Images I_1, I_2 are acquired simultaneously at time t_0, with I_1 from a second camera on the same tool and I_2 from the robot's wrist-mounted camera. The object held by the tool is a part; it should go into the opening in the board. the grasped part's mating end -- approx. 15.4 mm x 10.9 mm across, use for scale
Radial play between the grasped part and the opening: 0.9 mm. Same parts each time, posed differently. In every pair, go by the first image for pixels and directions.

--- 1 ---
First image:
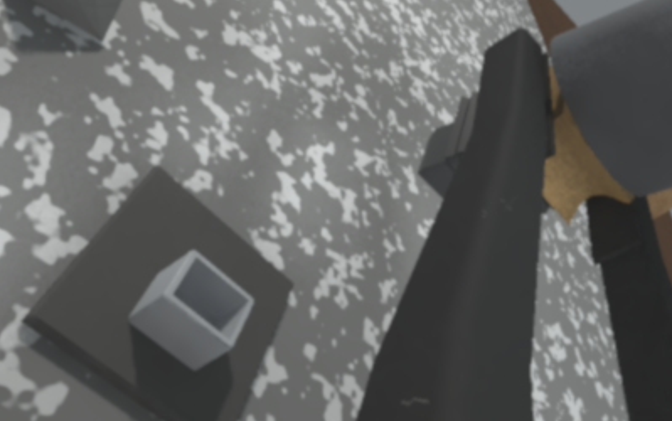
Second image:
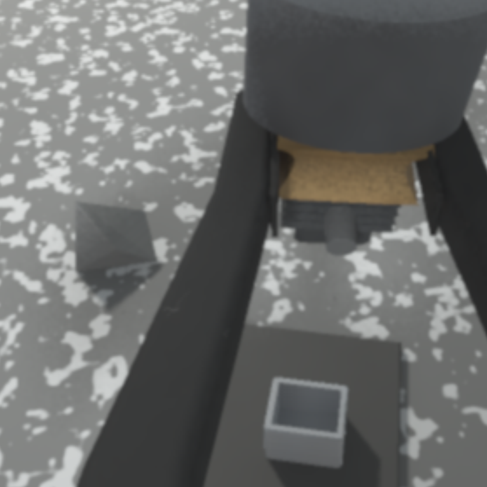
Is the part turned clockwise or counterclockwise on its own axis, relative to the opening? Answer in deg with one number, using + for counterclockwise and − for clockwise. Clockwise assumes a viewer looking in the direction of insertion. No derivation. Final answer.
8

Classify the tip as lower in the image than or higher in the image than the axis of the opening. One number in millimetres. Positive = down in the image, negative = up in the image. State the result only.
4.7

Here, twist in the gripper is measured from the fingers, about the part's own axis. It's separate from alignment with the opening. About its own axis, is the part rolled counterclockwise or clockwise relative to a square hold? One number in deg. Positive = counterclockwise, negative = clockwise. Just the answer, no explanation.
-1

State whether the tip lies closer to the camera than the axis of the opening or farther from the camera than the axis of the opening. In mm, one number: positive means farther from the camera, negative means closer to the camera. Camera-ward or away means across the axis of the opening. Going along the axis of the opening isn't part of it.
-1.3

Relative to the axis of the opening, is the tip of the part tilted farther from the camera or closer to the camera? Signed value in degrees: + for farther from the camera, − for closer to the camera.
10

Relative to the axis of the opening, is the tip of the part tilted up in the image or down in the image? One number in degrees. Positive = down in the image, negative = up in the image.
-11
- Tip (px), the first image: (440, 175)

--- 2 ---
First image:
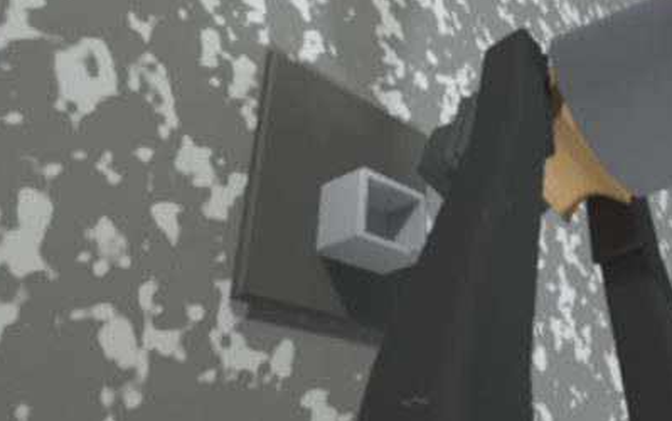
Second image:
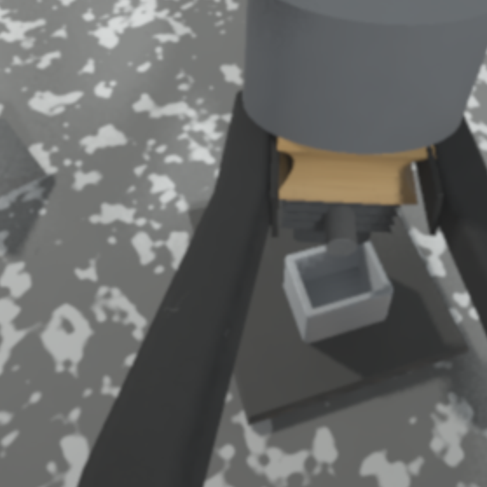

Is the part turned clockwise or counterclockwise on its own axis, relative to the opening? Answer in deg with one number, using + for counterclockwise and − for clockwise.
-19

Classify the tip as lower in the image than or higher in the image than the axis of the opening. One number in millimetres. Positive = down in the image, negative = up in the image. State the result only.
-4.4

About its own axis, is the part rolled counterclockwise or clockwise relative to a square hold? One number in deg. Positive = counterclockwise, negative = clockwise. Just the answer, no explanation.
0

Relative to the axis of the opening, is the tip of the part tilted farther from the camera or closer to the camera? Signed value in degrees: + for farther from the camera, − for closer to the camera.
0

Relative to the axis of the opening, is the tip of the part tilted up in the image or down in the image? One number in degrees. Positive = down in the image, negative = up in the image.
-2
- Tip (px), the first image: (440, 174)

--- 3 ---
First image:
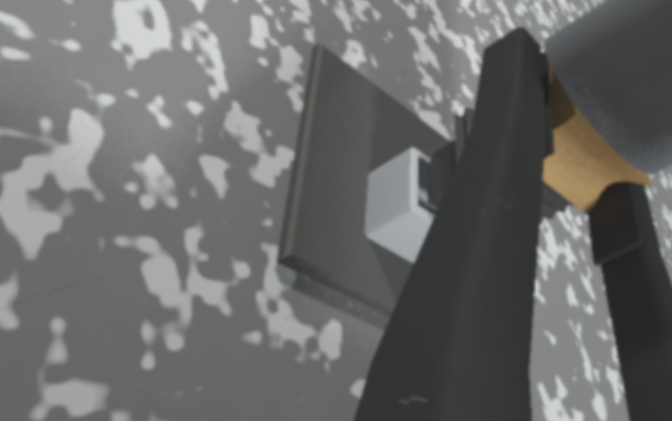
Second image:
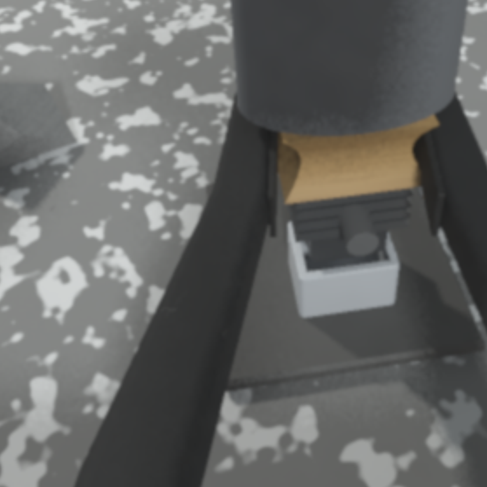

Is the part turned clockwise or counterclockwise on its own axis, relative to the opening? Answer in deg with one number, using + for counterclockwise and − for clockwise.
0

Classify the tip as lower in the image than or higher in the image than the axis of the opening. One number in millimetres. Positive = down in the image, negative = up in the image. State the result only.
0.2

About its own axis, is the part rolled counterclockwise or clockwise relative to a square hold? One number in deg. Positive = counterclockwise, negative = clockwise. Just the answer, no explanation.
9

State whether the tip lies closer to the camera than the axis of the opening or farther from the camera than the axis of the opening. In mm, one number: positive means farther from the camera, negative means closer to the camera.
-0.4

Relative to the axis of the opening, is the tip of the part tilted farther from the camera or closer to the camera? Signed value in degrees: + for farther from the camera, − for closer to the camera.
0

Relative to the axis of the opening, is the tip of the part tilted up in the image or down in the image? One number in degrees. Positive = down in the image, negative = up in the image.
0
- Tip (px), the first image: (448, 198)

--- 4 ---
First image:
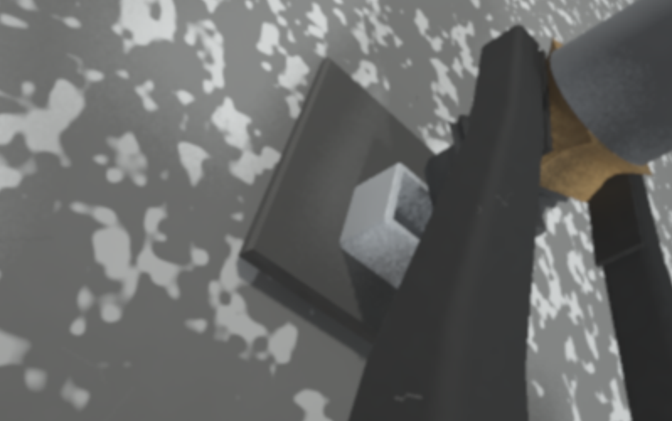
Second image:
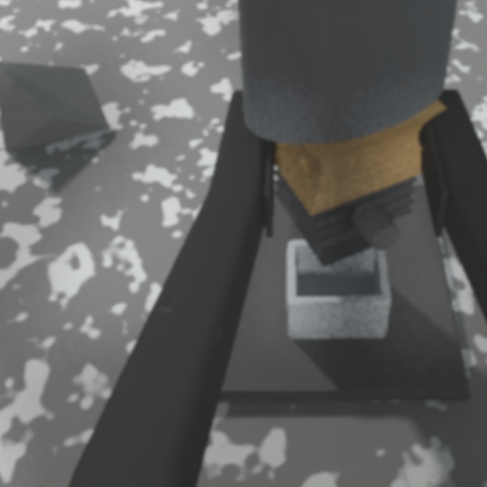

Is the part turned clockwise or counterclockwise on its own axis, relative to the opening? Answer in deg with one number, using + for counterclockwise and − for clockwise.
27

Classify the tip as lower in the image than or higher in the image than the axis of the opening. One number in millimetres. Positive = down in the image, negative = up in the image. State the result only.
-1.9

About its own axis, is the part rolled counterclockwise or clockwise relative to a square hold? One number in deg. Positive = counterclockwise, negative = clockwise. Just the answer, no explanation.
27

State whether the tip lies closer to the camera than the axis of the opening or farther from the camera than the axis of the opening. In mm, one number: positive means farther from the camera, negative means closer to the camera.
3.8

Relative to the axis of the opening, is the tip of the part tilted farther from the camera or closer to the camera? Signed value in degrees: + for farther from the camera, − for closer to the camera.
-2

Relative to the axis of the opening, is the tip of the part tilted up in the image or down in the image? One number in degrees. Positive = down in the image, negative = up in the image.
1
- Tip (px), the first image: (447, 196)

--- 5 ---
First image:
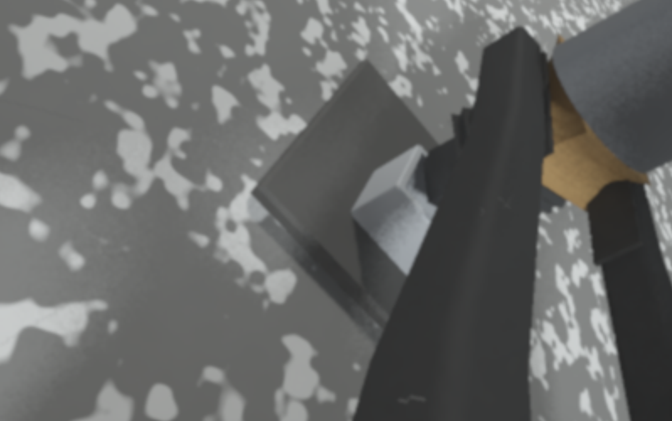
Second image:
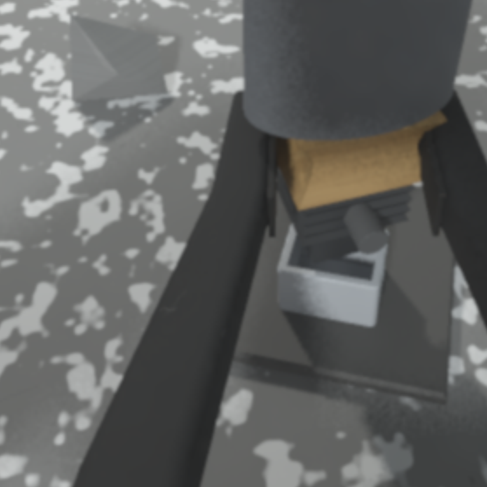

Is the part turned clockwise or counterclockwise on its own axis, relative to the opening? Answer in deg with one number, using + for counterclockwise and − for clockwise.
32

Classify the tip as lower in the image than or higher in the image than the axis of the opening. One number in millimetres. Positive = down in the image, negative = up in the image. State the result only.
-0.9

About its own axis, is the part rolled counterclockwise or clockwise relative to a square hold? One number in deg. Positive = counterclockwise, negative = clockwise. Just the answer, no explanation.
19

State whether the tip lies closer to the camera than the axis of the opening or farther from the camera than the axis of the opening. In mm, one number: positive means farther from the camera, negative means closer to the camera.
1.9

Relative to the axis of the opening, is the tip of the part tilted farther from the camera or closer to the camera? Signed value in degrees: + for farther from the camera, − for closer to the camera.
-1

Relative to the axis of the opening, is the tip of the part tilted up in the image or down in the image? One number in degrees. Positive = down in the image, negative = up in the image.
-2
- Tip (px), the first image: (444, 193)

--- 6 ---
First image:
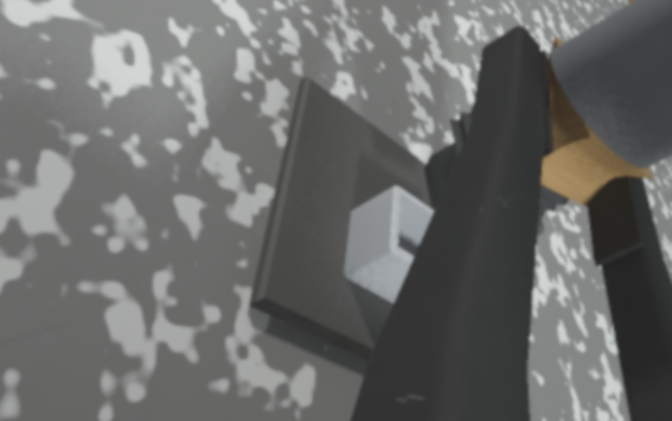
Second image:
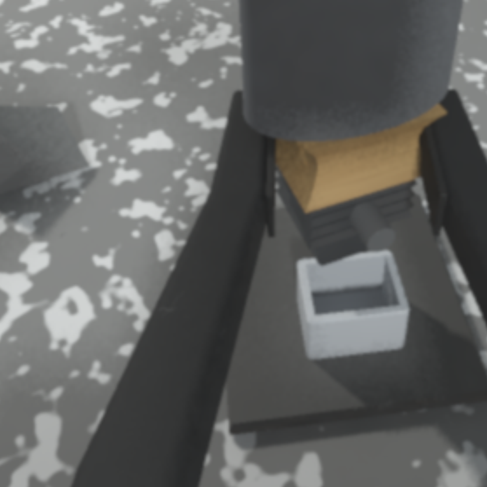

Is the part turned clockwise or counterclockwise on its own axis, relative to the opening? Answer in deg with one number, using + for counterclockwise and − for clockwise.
15

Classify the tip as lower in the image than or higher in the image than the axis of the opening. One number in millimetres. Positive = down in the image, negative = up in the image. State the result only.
-5.4

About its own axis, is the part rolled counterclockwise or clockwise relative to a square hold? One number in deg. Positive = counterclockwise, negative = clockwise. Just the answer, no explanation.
23

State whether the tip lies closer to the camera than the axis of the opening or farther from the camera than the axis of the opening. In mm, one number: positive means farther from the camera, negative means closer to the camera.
3.5

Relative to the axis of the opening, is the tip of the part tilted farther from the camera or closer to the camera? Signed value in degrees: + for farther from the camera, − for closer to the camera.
-1

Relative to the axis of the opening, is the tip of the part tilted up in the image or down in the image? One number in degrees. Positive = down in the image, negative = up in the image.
0
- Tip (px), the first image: (447, 196)
